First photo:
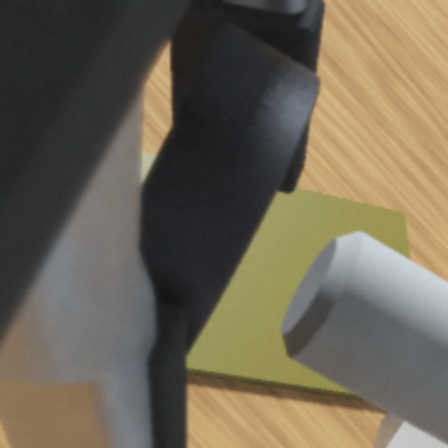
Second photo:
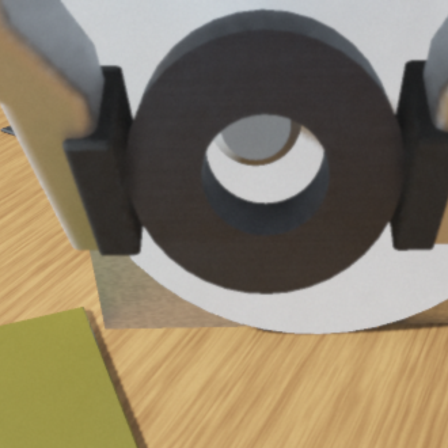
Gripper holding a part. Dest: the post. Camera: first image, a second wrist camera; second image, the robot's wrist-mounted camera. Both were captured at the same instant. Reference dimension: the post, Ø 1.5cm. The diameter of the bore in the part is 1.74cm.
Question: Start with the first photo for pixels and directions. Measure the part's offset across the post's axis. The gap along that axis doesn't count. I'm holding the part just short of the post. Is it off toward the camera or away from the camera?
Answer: It's off toward the camera.
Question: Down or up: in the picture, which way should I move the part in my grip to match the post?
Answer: up
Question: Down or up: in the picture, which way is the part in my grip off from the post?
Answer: down
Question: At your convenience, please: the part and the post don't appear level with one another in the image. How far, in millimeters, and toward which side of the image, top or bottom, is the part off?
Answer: Toward the bottom, 1 mm
